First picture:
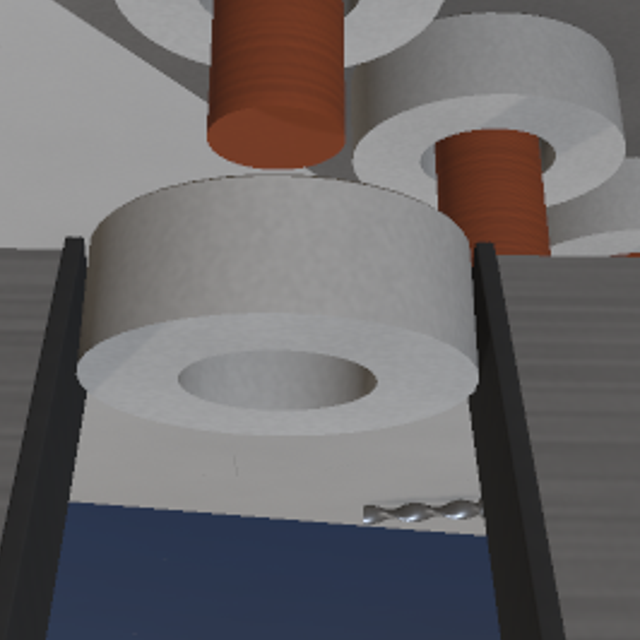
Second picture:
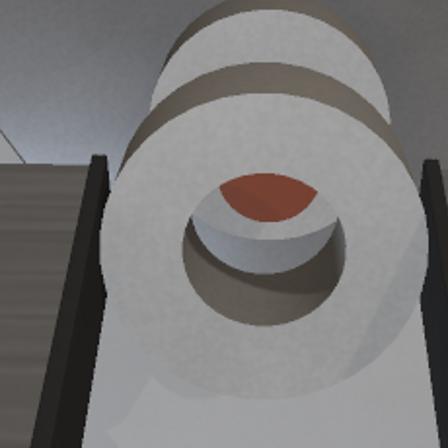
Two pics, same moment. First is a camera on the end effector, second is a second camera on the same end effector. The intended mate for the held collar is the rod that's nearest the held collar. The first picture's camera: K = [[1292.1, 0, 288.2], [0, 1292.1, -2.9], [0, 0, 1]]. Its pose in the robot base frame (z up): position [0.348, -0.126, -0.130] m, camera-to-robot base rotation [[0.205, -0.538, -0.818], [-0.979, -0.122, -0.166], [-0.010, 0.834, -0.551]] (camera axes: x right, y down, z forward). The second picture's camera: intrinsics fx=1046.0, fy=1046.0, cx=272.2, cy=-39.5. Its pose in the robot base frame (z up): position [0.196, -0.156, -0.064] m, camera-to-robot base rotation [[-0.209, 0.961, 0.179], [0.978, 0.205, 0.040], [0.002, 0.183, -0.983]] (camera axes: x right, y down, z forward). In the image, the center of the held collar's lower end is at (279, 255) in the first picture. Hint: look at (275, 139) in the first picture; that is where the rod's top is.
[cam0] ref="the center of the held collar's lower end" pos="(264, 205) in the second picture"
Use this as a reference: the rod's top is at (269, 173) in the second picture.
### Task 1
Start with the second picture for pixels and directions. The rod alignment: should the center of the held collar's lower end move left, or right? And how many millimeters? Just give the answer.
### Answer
right, 1 mm

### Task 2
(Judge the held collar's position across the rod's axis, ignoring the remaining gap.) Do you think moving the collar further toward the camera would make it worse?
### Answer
Yes

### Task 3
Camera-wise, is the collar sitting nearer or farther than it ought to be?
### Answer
nearer

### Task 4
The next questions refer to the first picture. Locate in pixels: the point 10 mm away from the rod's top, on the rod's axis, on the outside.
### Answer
(274, 241)

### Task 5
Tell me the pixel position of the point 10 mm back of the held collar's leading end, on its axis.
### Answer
(277, 368)

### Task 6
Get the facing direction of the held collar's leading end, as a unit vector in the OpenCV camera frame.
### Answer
[0.01, -0.83, 0.55]

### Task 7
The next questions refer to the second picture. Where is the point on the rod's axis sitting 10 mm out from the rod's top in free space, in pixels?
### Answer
(269, 207)

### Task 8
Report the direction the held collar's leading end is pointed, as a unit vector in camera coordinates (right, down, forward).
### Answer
[0.00, -0.18, 0.98]

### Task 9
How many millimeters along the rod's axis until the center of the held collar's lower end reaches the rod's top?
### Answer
11 mm

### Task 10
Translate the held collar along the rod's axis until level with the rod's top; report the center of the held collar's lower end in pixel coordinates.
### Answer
(265, 167)

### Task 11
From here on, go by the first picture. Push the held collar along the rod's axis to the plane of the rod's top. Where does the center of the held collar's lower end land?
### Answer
(281, 143)
